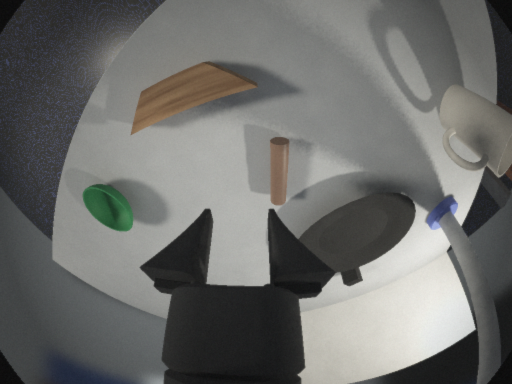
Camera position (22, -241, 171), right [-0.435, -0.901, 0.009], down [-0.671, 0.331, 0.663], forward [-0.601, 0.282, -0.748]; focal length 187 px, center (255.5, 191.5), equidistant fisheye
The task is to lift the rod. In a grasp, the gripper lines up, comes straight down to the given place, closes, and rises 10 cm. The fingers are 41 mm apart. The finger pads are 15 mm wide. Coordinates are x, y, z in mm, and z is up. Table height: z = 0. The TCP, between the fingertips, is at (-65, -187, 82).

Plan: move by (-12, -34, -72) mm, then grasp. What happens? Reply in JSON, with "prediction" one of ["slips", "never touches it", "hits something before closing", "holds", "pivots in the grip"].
{"prediction": "holds"}

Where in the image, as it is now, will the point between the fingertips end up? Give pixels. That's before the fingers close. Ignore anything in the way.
(279, 157)

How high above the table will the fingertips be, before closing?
9 mm

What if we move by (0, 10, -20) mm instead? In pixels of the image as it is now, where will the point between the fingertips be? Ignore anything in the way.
(230, 200)

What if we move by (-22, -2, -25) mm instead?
(255, 208)

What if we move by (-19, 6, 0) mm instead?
(244, 231)

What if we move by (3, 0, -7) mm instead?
(238, 205)

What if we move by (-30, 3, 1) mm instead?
(253, 239)

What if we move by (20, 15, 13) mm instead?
(203, 218)
